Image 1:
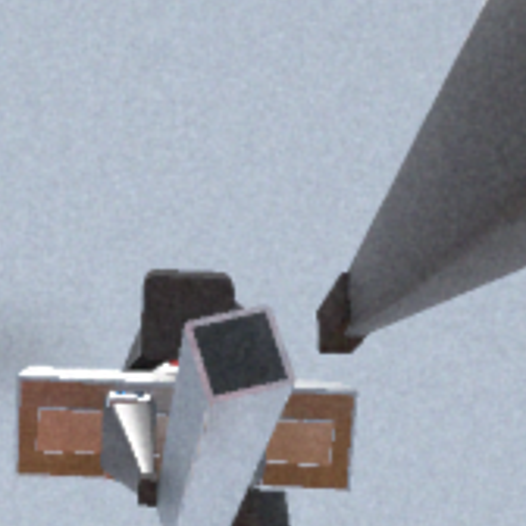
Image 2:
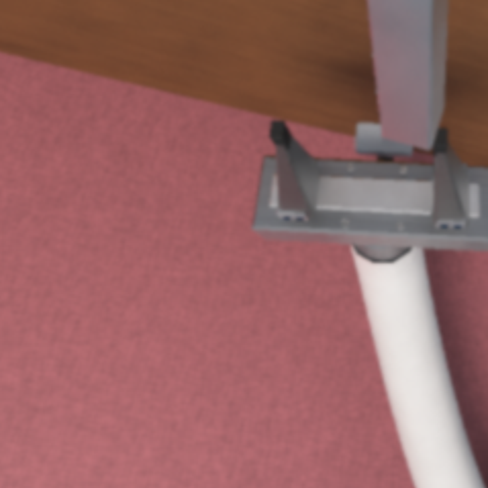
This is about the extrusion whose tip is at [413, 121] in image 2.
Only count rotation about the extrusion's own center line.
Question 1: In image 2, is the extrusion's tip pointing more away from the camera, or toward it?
away

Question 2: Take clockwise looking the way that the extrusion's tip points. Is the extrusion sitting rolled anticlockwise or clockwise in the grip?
clockwise
